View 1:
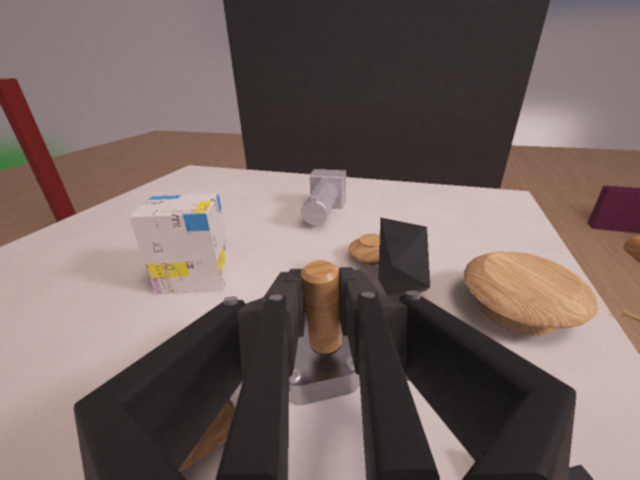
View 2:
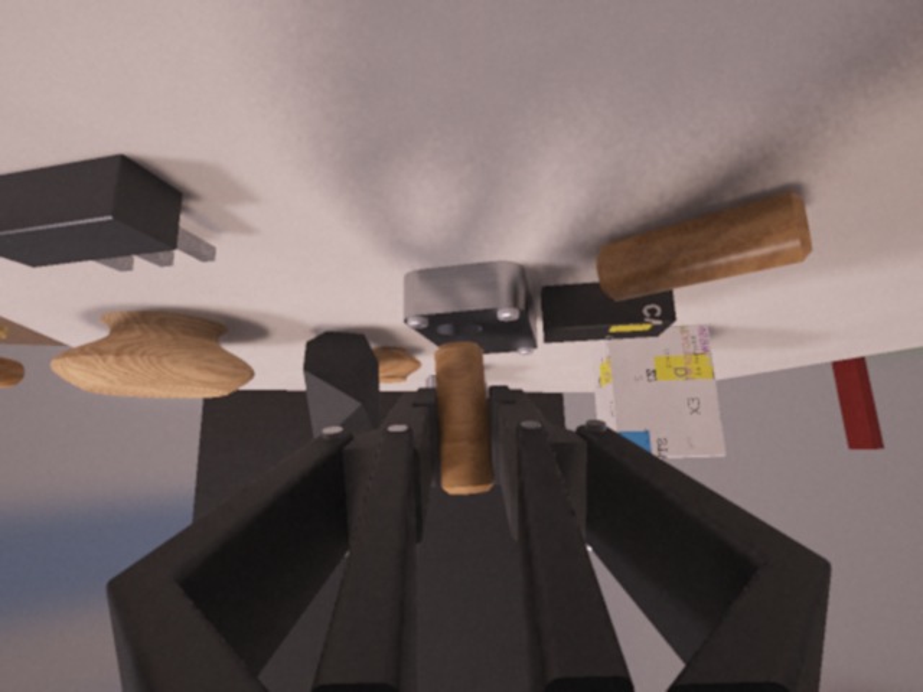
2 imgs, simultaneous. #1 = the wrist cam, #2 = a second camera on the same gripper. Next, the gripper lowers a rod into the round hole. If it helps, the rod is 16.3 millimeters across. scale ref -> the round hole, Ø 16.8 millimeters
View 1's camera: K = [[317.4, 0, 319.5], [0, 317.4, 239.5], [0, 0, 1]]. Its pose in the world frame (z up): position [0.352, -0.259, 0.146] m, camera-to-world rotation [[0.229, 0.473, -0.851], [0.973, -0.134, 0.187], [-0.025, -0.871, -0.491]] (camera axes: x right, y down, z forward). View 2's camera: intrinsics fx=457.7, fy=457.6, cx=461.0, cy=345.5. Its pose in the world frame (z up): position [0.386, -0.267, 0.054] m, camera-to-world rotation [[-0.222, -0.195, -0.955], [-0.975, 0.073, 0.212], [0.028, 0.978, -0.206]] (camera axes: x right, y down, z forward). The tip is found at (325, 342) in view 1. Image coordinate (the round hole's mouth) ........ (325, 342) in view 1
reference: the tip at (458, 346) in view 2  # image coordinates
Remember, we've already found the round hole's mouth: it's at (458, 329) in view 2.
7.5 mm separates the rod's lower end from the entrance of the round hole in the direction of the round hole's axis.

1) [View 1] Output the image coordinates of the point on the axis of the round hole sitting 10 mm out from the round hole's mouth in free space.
(325, 329)
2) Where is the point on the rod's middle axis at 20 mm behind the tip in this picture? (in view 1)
(323, 313)
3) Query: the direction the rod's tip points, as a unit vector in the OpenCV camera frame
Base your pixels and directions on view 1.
[0.07, 0.86, 0.51]
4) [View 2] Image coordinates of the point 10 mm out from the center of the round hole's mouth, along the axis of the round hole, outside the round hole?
(458, 357)
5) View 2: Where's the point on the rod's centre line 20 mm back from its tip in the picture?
(462, 406)
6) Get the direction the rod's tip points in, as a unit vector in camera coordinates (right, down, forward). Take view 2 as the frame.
[-0.07, -0.97, 0.22]
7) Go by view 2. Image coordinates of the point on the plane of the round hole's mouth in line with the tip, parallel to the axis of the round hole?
(457, 324)
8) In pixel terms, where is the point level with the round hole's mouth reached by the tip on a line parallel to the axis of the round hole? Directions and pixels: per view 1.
(325, 353)
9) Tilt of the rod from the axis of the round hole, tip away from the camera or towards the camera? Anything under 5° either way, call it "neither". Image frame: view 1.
neither
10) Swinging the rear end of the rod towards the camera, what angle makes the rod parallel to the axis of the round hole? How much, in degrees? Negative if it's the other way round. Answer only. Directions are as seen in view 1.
-1
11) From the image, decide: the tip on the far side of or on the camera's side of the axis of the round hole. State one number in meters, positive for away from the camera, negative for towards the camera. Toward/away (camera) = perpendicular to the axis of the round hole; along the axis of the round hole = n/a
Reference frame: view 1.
-0.007
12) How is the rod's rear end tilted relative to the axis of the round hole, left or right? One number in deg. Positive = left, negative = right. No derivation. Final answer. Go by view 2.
-3
